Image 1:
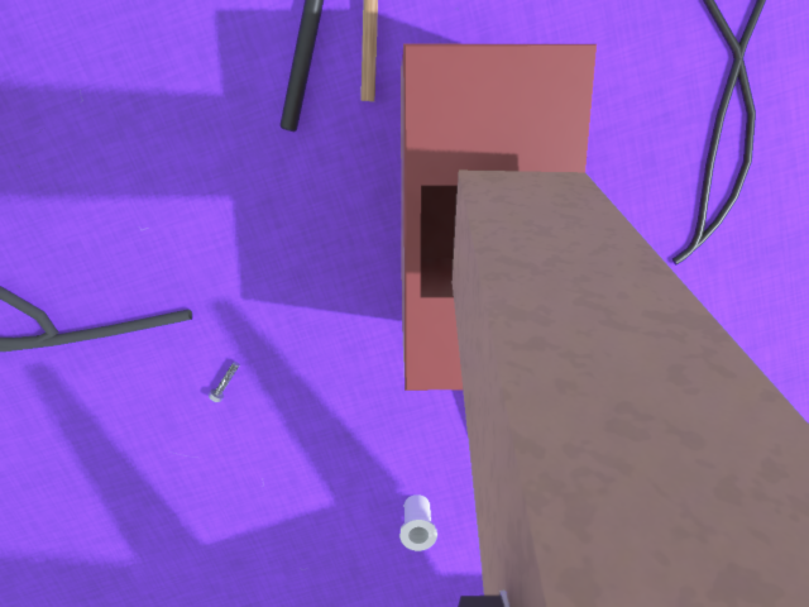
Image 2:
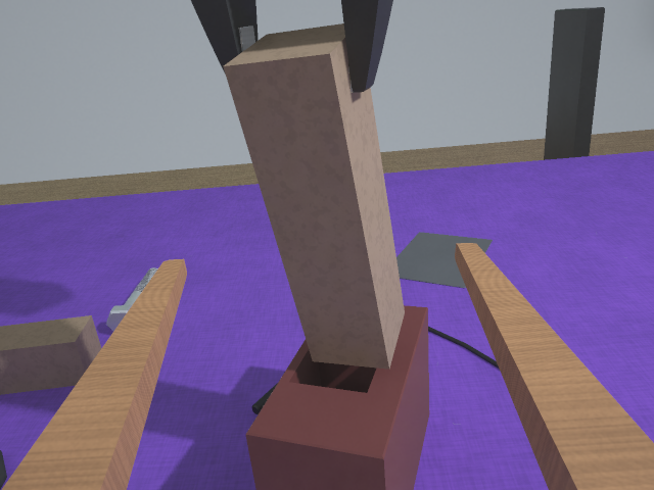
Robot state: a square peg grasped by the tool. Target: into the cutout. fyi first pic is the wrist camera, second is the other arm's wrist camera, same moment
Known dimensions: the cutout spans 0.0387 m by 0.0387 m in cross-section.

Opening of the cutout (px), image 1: (477, 242)
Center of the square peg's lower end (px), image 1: (515, 230)
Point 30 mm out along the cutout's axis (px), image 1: (492, 262)
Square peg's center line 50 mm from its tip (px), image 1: (545, 310)
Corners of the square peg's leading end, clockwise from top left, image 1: (458, 170), (585, 172), (566, 285), (452, 282)
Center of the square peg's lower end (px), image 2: (360, 336)
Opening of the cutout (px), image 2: (339, 362)
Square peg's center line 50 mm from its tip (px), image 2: (342, 255)
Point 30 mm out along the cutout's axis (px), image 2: (334, 311)
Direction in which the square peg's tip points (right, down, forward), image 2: [0.19, 0.81, 0.55]
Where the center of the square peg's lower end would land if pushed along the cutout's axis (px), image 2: (361, 357)
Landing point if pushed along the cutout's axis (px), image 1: (507, 224)

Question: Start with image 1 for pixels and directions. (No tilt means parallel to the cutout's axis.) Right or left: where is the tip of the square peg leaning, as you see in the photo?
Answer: right

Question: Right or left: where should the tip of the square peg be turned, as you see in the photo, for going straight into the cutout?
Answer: left

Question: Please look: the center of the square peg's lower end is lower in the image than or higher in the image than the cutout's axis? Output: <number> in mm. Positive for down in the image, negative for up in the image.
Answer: -6.4

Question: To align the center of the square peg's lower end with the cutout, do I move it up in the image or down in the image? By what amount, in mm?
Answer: Down, 6.4 mm

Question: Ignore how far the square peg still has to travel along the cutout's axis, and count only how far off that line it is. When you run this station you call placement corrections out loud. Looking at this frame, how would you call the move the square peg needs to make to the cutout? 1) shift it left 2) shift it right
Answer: 1

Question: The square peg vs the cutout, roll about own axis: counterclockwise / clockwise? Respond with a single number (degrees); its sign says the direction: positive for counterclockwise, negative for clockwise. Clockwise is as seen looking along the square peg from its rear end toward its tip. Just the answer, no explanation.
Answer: -1

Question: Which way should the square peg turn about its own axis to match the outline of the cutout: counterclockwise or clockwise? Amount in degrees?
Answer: Counterclockwise, 1°

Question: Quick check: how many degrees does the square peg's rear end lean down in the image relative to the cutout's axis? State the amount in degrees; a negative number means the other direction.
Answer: 12

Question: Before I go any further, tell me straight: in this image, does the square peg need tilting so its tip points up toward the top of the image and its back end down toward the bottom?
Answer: No

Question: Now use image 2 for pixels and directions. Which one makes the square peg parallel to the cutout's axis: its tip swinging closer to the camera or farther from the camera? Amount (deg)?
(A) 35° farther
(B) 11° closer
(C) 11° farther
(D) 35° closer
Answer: B

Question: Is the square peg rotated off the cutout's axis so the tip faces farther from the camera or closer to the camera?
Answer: Farther

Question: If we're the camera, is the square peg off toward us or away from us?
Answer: away from us

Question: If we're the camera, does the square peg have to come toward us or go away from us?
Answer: toward us
